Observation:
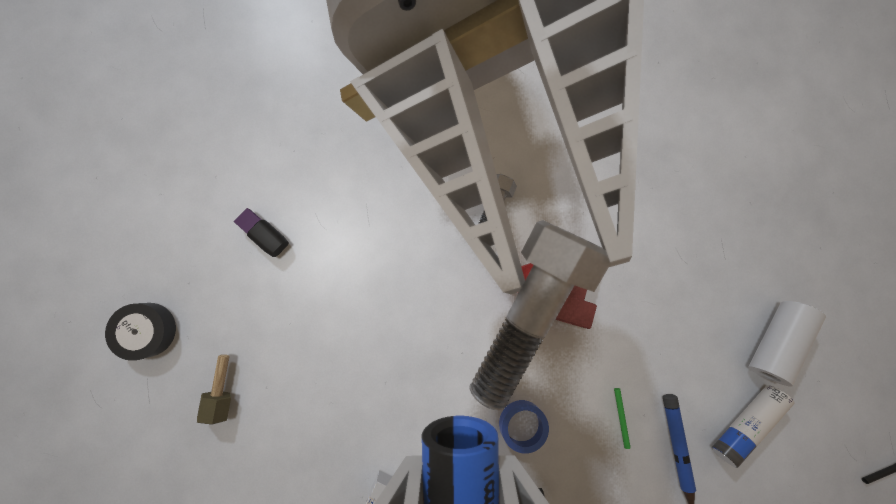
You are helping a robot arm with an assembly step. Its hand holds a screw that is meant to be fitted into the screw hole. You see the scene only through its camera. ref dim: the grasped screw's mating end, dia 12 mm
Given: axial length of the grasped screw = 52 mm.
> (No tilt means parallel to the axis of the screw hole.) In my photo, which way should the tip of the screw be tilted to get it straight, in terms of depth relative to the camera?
Toward the camera
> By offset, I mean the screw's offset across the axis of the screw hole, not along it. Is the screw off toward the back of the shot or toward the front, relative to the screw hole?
Toward the back
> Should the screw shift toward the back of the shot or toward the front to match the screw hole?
Toward the front
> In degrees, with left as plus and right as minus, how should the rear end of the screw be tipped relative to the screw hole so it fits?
+27°
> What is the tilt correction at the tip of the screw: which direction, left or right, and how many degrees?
Right, 27°
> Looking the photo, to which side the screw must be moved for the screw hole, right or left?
Left
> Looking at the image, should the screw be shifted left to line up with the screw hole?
Yes
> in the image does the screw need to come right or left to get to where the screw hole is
left
